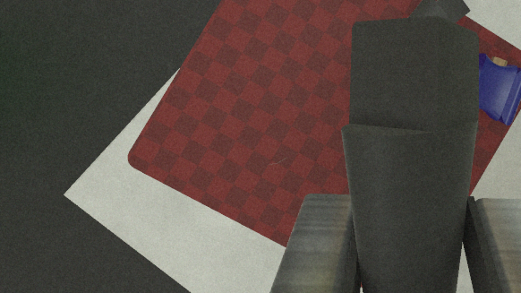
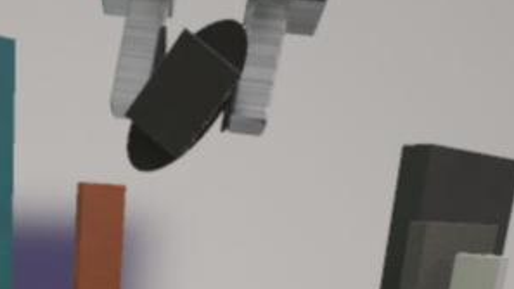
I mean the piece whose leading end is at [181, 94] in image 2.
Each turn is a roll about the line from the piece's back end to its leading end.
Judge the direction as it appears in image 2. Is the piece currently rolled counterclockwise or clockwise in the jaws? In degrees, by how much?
clockwise, 29°
